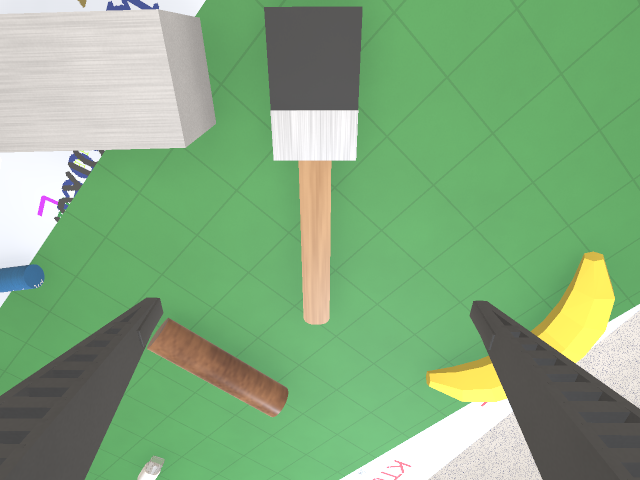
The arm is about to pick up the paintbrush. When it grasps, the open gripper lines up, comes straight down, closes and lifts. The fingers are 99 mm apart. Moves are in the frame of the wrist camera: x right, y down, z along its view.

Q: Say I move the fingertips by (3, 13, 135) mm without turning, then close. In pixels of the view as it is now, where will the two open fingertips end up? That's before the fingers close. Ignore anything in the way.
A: (250, 288) and (394, 290)

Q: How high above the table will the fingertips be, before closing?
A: 4 mm

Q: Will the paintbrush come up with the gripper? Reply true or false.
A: true

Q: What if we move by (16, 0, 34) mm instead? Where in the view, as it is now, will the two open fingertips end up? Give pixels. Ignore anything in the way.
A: (237, 290) and (476, 292)

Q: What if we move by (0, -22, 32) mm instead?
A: (195, 237) and (438, 239)

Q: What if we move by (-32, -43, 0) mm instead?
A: (61, 170) and (370, 174)

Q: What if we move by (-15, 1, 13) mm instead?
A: (135, 301) and (414, 303)
